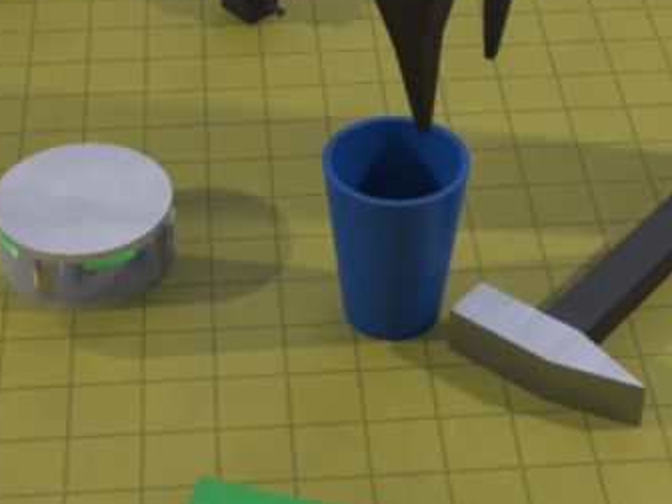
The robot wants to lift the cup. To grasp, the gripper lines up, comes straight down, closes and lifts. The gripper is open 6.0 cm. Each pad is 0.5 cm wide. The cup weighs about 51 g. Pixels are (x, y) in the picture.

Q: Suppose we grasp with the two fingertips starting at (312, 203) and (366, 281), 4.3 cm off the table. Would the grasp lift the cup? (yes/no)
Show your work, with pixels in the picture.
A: Way in: a finger hits the cup at (372, 200).
Answer: no
